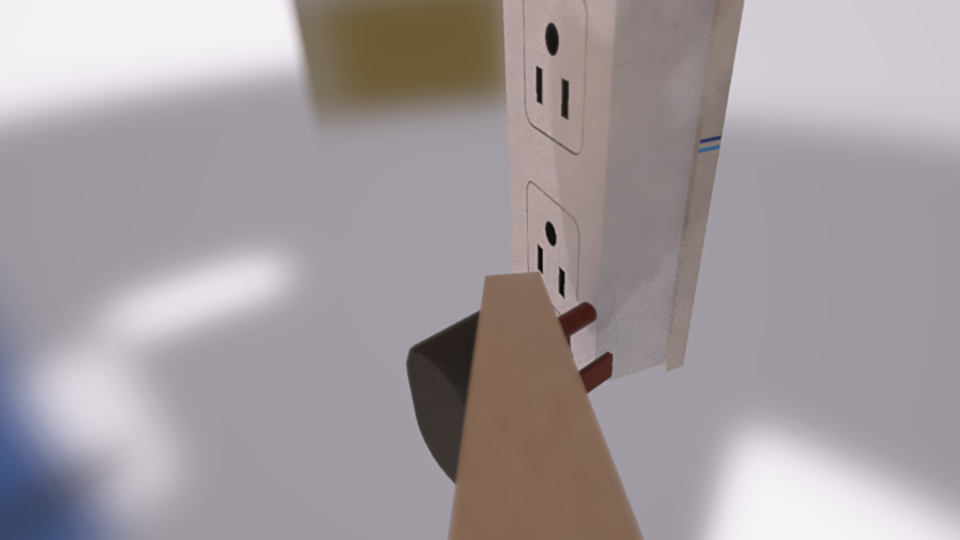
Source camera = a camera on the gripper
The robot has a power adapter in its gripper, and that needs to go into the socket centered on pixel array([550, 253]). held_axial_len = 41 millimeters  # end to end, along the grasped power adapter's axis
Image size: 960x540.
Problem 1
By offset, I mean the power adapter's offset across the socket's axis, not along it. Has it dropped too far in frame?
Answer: Yes
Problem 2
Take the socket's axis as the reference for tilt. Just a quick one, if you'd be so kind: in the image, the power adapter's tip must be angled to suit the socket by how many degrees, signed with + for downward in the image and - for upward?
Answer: +12°
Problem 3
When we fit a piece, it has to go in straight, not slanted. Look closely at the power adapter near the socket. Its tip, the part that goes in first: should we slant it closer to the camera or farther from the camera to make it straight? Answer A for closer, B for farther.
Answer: A
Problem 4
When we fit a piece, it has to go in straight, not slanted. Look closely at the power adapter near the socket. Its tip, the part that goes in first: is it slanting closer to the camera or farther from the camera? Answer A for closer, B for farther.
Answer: B
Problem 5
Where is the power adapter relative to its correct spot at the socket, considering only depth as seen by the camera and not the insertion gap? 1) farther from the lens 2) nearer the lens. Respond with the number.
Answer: 2
